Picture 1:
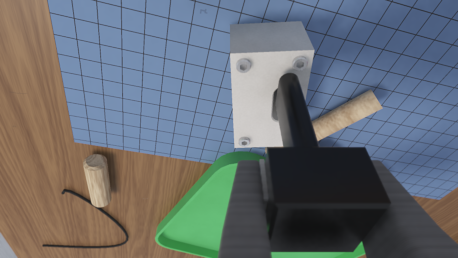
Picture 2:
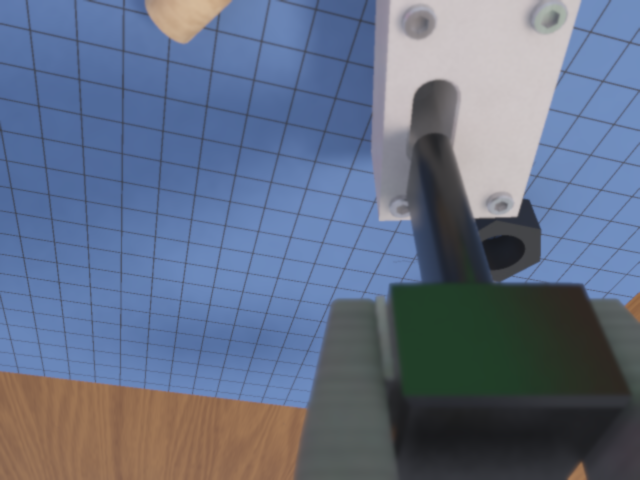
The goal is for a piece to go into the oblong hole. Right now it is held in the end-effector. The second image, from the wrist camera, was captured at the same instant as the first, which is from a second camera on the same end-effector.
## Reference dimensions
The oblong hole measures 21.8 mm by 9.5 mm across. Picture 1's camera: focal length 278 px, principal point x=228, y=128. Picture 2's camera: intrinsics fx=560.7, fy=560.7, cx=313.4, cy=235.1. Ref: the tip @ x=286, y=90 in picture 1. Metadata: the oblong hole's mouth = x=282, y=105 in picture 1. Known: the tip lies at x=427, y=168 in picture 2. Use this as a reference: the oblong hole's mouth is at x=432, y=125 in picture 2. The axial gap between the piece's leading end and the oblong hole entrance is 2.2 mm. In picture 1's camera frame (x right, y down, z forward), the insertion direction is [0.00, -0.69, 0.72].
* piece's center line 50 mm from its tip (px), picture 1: x=308, y=183
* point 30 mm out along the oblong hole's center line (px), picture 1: x=293, y=151
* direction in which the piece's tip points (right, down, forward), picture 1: [0.00, -0.70, 0.71]
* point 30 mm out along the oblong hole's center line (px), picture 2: x=456, y=221
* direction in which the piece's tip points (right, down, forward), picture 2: [0.00, -0.70, 0.71]
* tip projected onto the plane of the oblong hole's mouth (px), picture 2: x=426, y=162
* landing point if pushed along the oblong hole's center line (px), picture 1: x=285, y=88

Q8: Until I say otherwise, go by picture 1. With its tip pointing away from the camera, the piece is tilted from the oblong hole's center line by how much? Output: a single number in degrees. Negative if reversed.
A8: -1

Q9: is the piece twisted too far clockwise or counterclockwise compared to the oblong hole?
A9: clockwise

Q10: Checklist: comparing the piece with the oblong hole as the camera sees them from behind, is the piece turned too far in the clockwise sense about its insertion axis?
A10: Yes

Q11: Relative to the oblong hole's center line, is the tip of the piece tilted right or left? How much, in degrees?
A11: 0°

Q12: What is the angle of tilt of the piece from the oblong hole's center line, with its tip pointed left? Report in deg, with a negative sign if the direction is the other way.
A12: 0

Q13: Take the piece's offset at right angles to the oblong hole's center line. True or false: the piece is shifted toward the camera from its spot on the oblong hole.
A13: True
